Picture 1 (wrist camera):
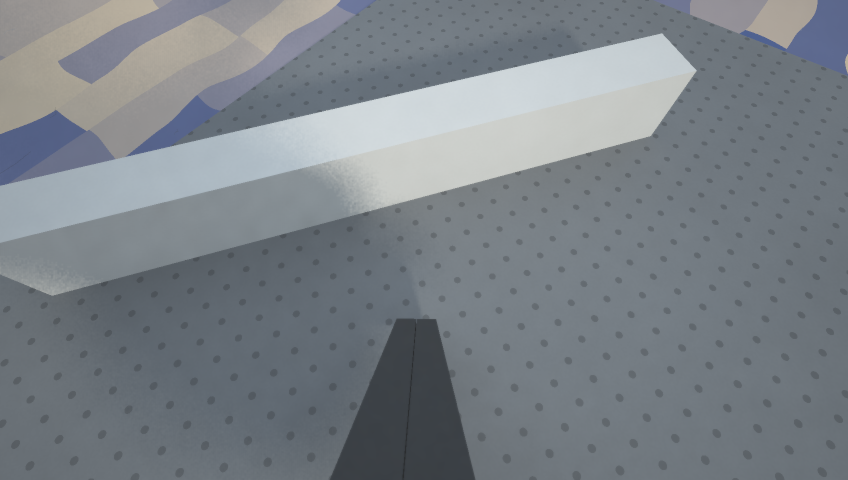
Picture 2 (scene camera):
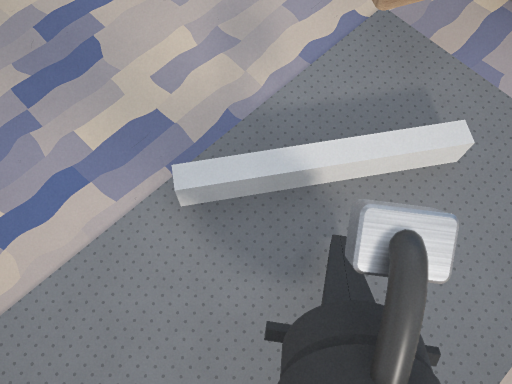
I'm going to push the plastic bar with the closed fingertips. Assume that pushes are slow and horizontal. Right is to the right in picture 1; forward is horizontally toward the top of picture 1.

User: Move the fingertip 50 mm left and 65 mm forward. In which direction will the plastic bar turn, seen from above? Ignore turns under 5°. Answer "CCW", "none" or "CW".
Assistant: CW
